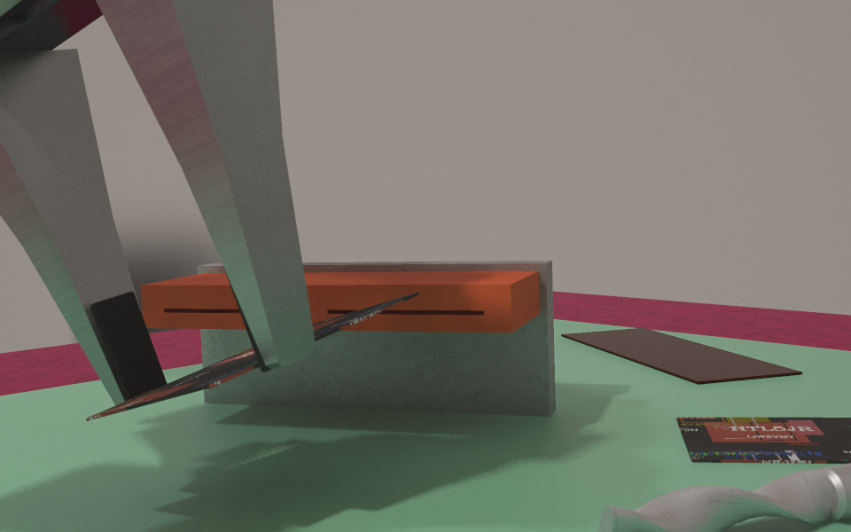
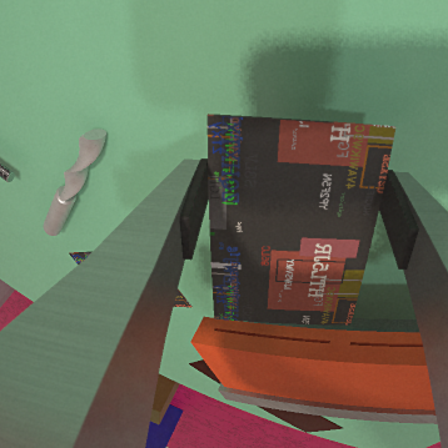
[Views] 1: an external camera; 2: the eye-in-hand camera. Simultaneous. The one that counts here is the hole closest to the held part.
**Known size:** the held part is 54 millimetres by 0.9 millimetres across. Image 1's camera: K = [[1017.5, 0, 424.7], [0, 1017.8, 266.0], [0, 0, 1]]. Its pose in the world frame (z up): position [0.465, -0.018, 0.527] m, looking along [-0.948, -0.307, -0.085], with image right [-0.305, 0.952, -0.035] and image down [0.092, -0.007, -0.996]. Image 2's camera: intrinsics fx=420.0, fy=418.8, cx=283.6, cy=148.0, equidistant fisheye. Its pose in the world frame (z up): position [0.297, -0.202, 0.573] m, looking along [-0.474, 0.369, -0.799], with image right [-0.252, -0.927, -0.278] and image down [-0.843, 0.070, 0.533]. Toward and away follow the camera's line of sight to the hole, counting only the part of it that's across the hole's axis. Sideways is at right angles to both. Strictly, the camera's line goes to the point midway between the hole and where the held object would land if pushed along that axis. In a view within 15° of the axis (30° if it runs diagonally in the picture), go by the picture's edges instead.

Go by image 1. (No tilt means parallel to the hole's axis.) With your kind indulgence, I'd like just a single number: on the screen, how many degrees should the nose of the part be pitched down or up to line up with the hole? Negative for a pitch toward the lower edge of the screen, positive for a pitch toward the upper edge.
-2°
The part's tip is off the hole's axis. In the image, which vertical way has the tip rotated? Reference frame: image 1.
Up
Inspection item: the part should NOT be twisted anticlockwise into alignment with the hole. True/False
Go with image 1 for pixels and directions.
True
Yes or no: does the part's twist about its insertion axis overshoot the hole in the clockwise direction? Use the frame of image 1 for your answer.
No
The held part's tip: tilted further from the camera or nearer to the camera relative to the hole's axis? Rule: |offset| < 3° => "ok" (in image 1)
Nearer
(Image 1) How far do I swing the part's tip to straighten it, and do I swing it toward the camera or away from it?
19°, away from the camera
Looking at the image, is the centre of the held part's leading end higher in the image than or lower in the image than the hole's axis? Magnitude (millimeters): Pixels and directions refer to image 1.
Higher, 5.6 mm
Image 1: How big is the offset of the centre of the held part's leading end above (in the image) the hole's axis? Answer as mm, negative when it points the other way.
5.6
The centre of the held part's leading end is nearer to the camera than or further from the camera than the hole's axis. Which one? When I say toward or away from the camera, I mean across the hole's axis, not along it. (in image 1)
Further
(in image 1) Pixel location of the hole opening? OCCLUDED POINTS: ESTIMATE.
[403, 312]
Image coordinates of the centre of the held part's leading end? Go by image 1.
[355, 312]
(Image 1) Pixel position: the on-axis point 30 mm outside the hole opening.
[371, 325]
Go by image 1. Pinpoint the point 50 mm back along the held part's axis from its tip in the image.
[245, 360]
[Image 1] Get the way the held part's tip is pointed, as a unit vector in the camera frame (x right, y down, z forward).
[0.56, -0.23, 0.80]
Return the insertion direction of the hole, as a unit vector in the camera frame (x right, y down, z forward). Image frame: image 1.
[0.30, -0.09, 0.95]
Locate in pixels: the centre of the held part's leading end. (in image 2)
[282, 323]
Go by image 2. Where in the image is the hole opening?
[268, 336]
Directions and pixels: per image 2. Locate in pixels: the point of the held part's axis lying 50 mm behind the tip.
[293, 223]
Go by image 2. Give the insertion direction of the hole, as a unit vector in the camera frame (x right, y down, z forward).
[0.25, 0.84, 0.47]
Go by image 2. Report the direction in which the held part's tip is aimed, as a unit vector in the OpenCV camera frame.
[-0.07, 0.89, 0.44]
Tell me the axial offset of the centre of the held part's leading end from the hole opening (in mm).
14.8 mm
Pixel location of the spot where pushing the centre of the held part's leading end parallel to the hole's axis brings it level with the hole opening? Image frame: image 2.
[291, 342]
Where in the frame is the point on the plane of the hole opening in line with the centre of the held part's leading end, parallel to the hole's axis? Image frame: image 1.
[372, 306]
